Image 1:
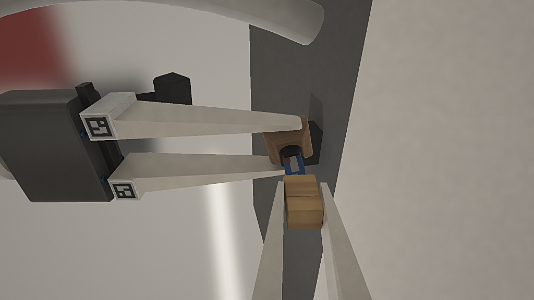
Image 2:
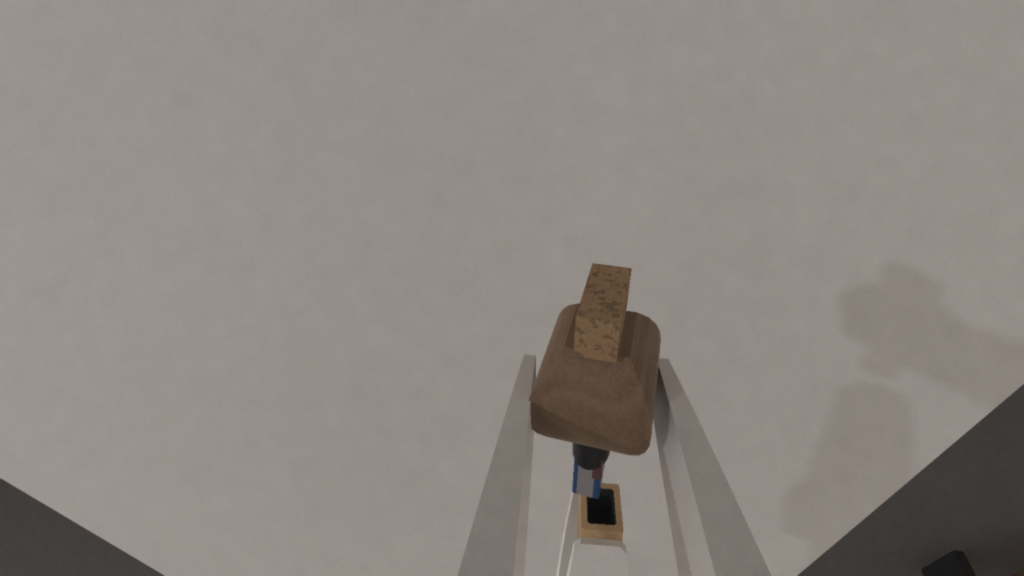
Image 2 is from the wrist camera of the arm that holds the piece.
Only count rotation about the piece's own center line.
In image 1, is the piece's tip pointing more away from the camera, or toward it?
Toward
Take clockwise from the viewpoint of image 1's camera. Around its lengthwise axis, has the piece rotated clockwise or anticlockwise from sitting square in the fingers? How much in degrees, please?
Anticlockwise, 11°
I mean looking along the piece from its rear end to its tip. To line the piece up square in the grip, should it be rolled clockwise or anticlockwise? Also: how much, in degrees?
Anticlockwise, 11°
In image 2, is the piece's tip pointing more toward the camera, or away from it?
Away
